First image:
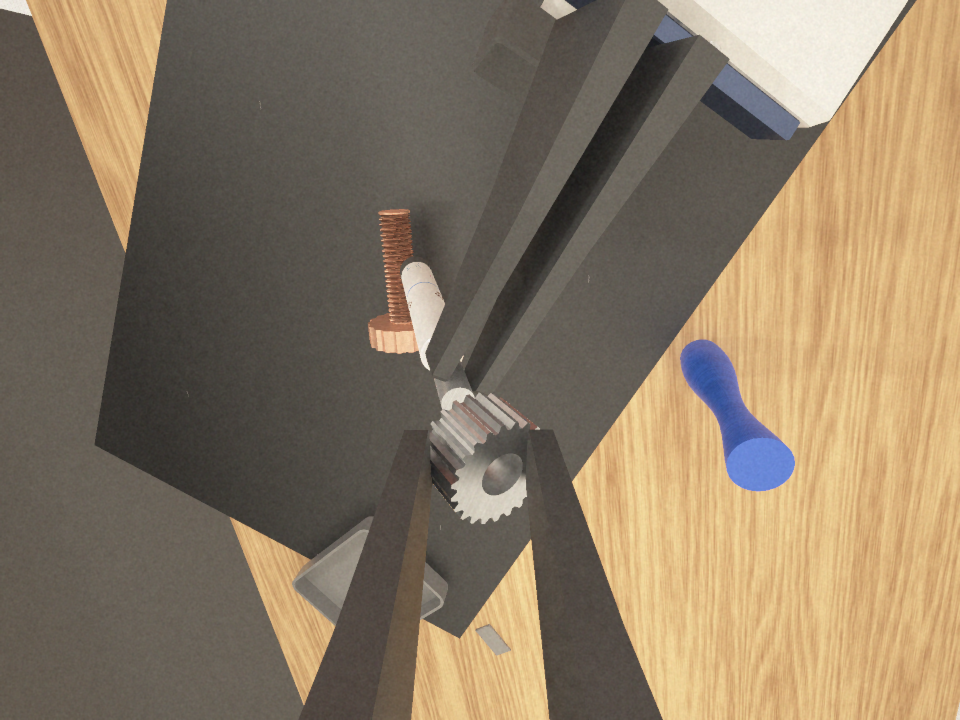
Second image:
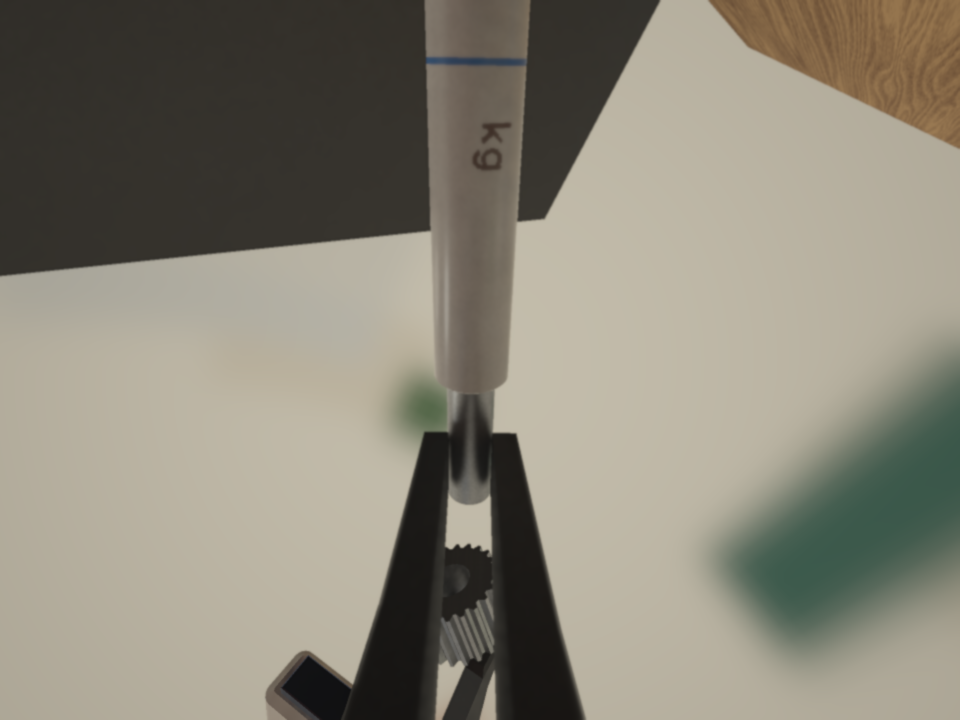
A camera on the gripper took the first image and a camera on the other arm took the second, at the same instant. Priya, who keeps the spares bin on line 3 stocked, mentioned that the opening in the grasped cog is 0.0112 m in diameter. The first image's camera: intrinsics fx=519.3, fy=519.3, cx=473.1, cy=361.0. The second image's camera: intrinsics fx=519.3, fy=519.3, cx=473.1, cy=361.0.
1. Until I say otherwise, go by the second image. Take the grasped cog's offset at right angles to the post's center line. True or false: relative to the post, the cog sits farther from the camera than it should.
False
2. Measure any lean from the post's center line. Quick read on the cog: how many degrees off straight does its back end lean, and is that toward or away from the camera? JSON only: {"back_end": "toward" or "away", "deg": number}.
{"back_end": "toward", "deg": 10}
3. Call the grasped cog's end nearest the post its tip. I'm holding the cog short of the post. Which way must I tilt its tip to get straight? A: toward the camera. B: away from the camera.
A
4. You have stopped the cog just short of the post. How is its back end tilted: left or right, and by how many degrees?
Right, 17°
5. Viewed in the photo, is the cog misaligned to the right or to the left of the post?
Left
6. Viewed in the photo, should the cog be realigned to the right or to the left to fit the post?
Right
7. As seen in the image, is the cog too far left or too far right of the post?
Too far left
